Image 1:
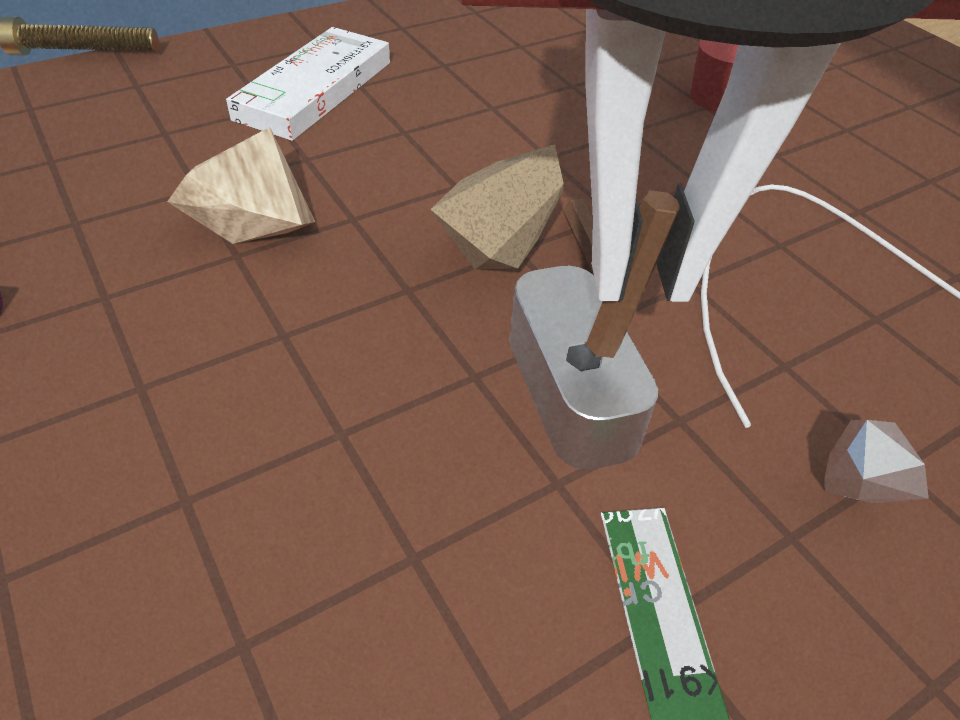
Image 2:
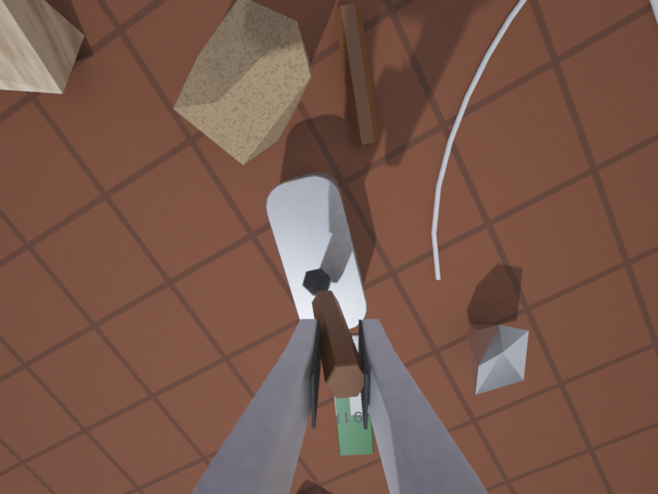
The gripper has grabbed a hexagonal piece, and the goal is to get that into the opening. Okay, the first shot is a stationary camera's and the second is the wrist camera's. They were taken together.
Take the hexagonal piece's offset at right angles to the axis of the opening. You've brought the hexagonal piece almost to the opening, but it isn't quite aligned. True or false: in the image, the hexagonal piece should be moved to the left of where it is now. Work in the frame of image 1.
True
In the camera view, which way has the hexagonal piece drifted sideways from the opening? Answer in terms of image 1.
To the right
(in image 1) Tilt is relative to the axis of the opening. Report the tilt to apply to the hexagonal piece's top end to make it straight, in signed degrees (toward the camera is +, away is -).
+5°
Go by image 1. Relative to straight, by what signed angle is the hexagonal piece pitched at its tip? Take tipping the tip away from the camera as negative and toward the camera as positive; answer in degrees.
+5°
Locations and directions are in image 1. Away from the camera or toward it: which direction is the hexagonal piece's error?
Toward the camera.
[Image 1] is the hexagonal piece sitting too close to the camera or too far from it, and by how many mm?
too close to the camera, 3.3 mm
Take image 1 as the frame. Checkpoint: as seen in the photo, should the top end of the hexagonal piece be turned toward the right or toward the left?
left
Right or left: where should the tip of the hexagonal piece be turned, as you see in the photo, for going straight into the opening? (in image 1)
right
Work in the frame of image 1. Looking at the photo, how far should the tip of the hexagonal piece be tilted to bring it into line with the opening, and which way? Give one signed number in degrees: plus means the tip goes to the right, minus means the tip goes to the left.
7°
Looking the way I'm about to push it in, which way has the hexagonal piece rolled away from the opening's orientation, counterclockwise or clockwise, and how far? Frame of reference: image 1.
Clockwise, 14°.
